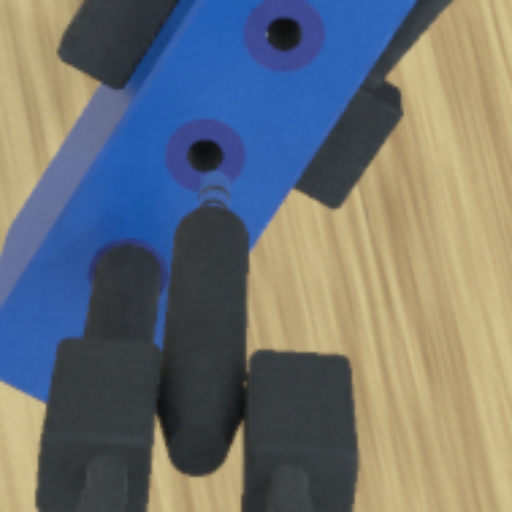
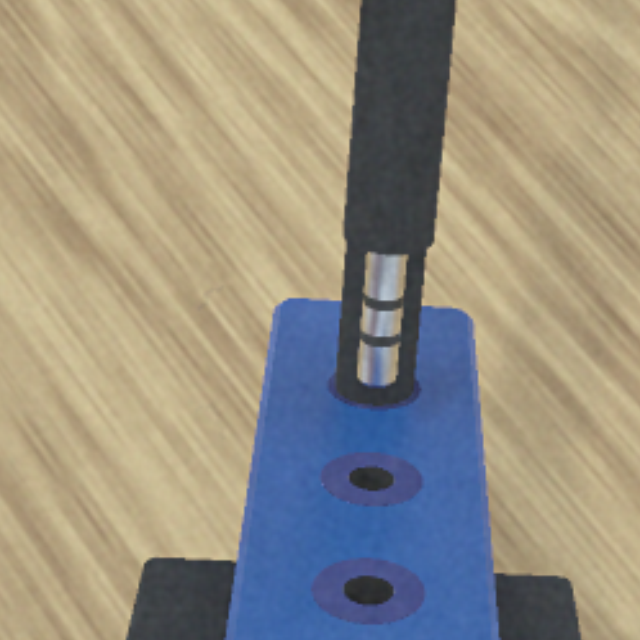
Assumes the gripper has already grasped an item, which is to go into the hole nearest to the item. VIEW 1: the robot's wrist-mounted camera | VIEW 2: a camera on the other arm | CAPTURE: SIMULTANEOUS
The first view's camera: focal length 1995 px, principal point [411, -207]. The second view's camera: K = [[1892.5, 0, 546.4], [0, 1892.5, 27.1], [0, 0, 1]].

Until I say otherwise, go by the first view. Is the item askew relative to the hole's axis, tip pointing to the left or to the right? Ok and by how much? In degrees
0.0°
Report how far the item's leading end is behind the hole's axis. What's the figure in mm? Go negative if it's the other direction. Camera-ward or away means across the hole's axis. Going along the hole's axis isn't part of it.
-2
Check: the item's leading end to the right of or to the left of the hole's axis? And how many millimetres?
1 mm right
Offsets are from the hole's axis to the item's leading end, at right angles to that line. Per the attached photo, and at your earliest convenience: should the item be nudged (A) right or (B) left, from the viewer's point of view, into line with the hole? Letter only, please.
B
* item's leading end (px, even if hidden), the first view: [215, 183]
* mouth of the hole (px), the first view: [205, 155]
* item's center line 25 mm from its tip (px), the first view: [208, 290]
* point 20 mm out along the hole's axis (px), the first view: [199, 232]
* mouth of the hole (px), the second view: [371, 478]
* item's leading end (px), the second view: [376, 381]
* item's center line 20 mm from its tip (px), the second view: [394, 172]
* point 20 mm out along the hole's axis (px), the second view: [388, 280]
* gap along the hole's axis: 11 mm
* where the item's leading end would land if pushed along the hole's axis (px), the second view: [366, 491]
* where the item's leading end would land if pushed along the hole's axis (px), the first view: [217, 142]
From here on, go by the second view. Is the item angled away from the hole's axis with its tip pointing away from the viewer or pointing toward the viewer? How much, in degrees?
0.0°
